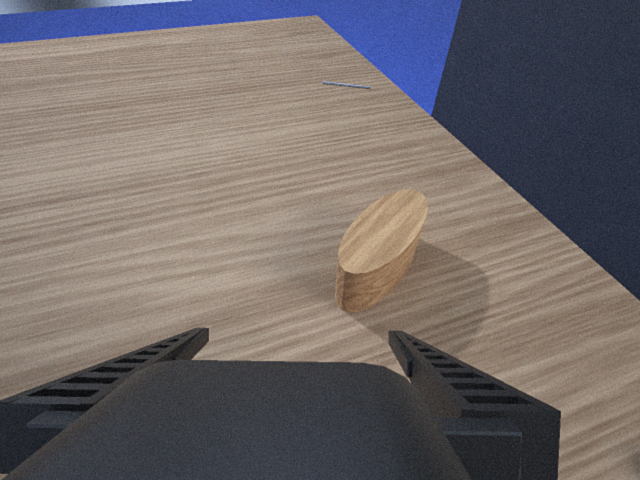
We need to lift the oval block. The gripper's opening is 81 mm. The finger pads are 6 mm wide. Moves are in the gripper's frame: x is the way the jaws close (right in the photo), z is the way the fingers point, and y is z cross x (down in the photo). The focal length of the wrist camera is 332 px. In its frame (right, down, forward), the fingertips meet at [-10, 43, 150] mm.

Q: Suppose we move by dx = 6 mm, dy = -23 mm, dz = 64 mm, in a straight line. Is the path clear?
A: No
